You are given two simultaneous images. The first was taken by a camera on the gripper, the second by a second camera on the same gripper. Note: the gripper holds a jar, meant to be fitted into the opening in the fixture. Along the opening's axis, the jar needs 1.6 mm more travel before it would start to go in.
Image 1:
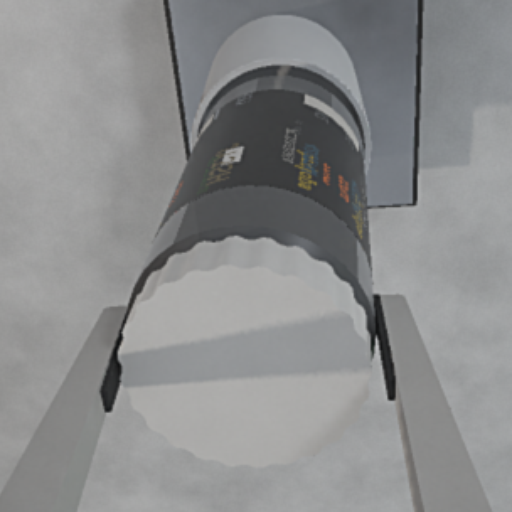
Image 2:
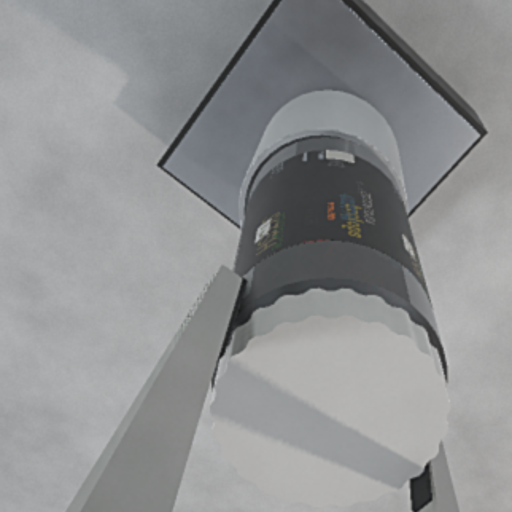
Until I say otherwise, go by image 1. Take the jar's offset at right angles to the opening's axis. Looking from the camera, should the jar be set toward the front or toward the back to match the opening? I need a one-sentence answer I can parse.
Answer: It should be set toward the front.
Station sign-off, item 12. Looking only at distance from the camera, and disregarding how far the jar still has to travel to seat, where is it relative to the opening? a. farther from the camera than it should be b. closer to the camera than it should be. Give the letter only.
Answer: a
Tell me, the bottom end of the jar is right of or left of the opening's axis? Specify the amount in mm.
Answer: 0.1 mm right
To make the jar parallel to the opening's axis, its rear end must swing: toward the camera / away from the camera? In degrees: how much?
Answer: 1 degree toward
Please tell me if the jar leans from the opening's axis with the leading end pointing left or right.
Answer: Right
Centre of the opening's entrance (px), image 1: (281, 151)
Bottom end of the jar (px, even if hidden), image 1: (281, 157)
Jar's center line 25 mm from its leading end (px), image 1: (276, 186)
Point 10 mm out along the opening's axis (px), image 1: (280, 161)
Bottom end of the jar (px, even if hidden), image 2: (326, 214)
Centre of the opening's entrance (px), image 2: (323, 216)
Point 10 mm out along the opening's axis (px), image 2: (322, 226)
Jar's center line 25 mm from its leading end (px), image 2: (327, 242)
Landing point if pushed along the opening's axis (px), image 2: (326, 213)
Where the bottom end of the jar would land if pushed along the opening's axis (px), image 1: (281, 155)
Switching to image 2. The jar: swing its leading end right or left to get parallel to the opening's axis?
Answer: Right
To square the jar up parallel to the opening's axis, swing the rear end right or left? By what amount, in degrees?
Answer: 3 degrees left
